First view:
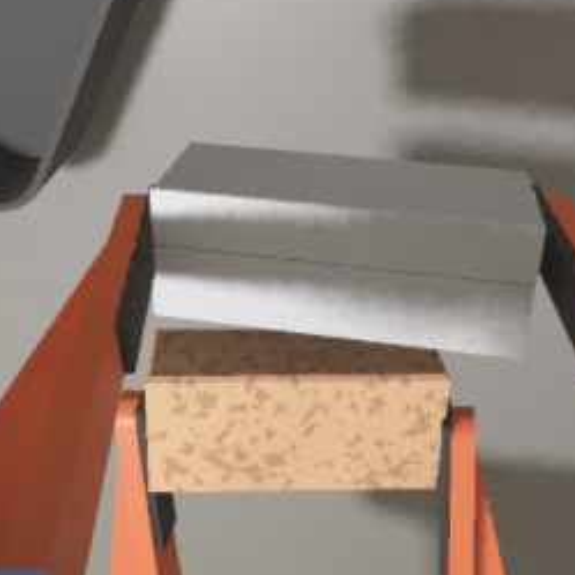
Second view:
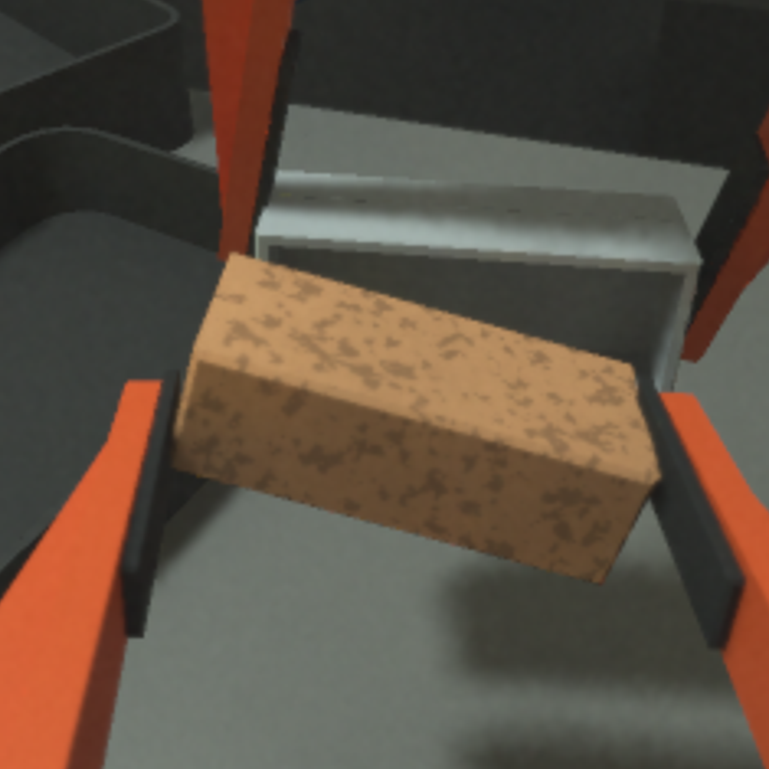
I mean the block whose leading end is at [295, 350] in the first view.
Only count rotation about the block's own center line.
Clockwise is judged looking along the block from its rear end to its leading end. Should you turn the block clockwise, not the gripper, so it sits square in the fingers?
no
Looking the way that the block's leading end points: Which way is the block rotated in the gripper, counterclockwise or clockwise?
clockwise
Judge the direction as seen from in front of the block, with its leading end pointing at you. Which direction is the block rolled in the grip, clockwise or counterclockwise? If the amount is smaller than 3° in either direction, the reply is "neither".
counterclockwise
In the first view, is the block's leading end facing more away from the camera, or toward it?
toward
